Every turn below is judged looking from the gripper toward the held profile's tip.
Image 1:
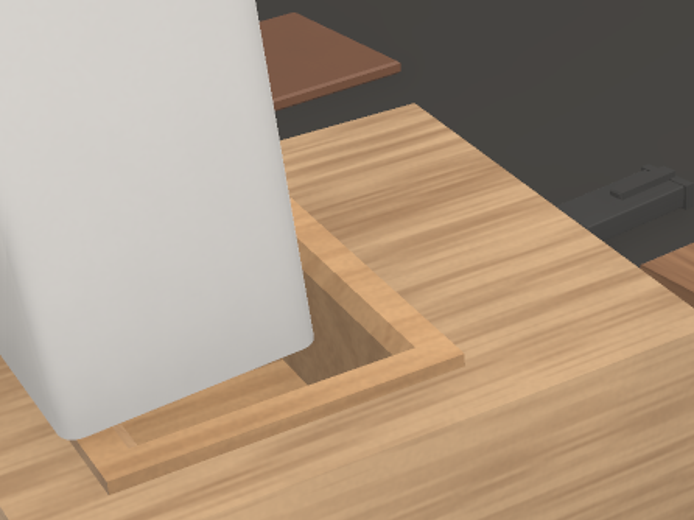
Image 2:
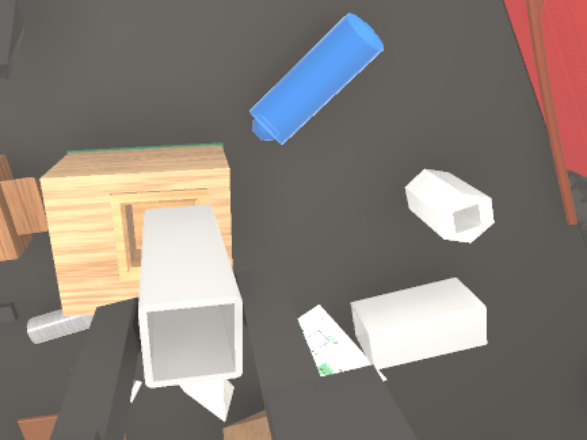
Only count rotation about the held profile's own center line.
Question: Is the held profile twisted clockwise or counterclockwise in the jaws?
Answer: clockwise
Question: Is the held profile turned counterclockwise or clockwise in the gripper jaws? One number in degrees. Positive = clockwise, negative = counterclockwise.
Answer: 12
